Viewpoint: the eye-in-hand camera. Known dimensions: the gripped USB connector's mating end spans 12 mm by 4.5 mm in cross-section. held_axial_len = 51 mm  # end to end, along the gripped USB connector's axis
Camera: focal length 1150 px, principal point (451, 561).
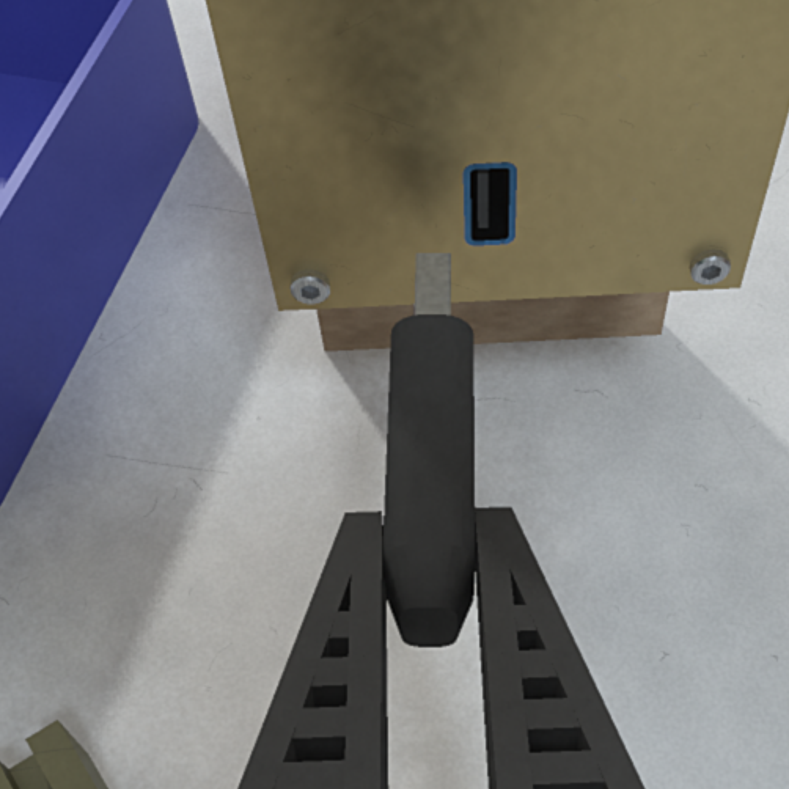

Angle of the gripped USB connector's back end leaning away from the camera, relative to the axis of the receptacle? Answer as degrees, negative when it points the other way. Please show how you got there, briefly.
Leading end at (434, 284)
50 mm back along its center line: (428, 623)
If it were straight, that would be at (448, 622)
The difference has a component of 0.5 px towards the camera
At about 3.97 px/mm, that's 0.5 / 3.97 = 0.1 mm
Its back end leans asin(0.1 / 50) = 0° that way
Answer: 0

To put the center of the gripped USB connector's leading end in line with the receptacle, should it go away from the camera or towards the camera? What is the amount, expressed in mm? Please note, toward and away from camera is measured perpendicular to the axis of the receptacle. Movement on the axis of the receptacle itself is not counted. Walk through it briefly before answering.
Leading end at (434, 284), receptacle at (490, 205)
Gap along the axis ≈ 10.0 mm
Pushed straight in, it lands at (431, 228)
Its miss has a component of 19.3 px away from the camera
Scale that way ≈ 5.52 px/mm
Offset = 19.3 / 5.52 = 3.5 mm
Answer: towards, 3.5 mm

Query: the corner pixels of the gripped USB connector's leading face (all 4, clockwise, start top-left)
(415, 251), (450, 251), (451, 314), (418, 314)

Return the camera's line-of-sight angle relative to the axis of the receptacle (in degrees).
44°

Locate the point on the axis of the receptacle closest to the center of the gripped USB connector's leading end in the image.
(494, 261)
